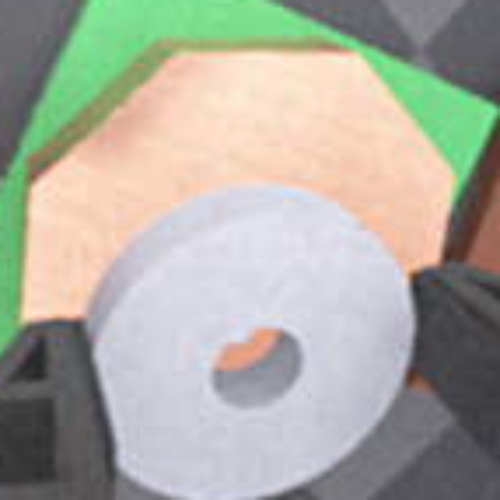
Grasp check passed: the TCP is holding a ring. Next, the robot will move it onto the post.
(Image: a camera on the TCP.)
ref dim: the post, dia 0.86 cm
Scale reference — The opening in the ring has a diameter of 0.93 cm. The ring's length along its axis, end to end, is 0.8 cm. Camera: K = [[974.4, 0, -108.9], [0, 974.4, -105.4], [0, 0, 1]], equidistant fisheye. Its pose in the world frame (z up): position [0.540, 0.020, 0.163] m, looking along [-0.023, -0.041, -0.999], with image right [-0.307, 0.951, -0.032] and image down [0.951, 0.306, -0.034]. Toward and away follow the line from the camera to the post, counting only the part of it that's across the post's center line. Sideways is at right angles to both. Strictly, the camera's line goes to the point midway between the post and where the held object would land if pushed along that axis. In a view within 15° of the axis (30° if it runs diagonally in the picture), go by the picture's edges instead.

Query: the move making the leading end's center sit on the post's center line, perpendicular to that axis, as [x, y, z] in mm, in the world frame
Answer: [15.1, 17.4, -1.2]

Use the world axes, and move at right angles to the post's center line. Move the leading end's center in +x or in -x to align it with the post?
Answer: +x

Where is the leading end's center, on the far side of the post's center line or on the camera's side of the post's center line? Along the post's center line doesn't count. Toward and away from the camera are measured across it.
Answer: camera's side

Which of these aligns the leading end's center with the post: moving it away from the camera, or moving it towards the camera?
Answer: away

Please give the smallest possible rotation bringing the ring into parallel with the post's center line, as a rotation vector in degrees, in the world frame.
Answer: [0, 0, 0]

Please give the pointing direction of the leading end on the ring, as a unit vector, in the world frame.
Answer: [-0.09, 0.00, -1.00]

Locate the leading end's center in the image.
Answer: (236, 331)

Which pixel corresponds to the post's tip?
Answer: (235, 327)

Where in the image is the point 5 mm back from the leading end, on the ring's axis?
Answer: (249, 354)

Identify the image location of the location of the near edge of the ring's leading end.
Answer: (167, 209)

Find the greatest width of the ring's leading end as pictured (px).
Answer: 320 px

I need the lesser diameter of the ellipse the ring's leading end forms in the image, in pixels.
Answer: 256 px

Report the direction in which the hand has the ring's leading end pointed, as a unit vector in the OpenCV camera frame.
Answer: [0.06, -0.05, 1.00]

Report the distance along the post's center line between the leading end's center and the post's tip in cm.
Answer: 3.7 cm

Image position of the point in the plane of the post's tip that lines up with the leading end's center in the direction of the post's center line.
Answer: (166, 206)

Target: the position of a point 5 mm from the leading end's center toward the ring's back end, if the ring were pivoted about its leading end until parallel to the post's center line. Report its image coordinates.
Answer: (249, 353)
